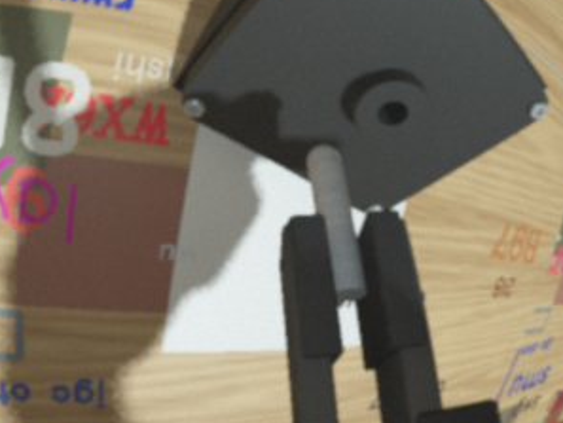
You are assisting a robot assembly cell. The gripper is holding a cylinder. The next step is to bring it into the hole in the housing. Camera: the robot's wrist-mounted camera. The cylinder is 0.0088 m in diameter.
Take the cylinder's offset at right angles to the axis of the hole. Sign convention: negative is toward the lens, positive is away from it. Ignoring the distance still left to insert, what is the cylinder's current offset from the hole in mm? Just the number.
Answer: -7

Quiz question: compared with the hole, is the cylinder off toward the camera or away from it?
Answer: Toward it

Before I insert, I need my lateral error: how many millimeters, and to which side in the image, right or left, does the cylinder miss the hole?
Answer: 21 mm, left

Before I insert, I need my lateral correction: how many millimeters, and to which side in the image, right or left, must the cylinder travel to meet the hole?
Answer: 21 mm, right

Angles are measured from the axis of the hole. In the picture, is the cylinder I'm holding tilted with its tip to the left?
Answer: Yes

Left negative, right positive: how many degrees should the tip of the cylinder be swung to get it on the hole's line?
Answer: 5°

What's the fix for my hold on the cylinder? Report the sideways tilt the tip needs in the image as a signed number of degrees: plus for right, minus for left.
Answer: 5°

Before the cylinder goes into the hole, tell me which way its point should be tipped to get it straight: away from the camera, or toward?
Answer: Away
